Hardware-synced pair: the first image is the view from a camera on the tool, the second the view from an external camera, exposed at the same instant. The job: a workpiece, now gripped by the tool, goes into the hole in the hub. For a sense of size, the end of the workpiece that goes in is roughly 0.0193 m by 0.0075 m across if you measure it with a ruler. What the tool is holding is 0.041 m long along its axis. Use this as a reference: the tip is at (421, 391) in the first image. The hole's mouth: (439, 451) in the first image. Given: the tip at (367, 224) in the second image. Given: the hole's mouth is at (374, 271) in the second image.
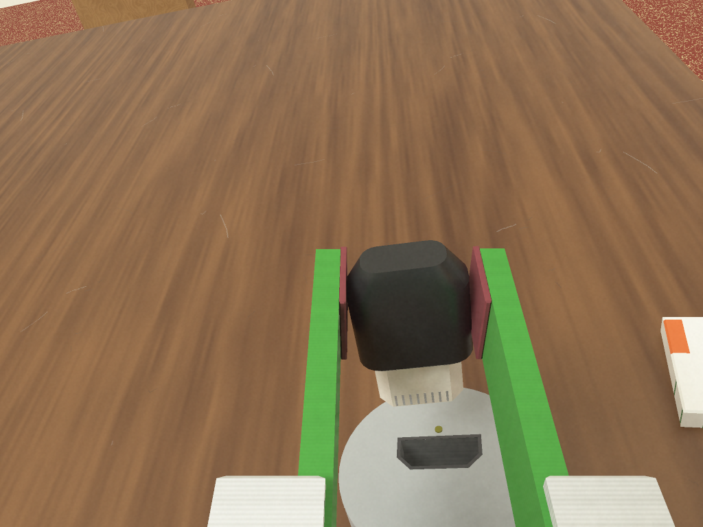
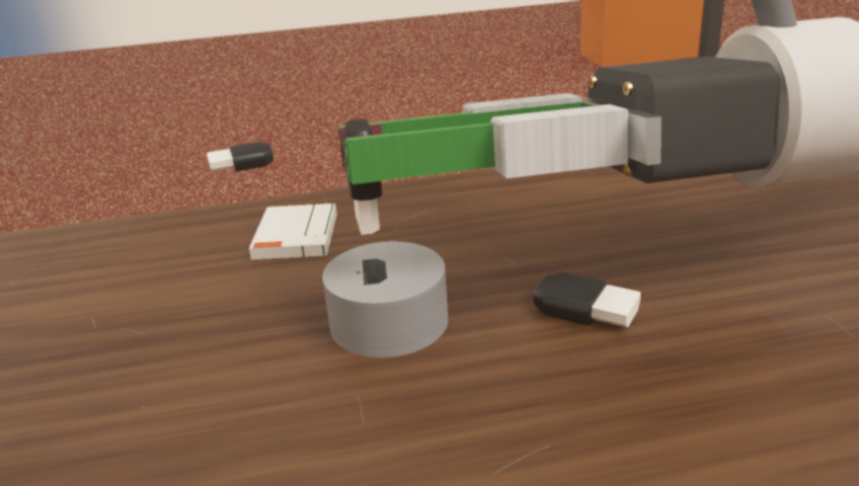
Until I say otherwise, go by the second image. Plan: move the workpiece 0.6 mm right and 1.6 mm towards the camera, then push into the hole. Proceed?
Not yet. That move goes the wrong way. Swing the workpiece's upper end 2.1 degrees towards the camera, pivoting on its tip. Twist it 4.9 degrees clockwise, as seen from its upper end. Move the workpiece 0.6 mm right and 1.6 mm away from the camera. Then slide it straight in.
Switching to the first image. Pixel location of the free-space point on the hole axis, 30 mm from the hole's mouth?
(424, 371)
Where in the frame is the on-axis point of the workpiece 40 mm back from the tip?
(403, 258)
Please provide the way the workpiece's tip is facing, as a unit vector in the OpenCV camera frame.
[0.16, 0.77, 0.62]
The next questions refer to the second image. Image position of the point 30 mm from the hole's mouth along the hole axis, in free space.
(367, 205)
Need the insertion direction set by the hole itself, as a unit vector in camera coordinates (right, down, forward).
[0.06, 0.88, 0.47]
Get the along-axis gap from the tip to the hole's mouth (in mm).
22.6 mm
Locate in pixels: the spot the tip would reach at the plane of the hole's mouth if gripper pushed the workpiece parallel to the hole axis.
(373, 273)
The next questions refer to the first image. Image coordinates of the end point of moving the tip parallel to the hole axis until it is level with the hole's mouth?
(432, 450)
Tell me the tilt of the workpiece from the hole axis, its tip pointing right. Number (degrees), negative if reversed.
-2.0
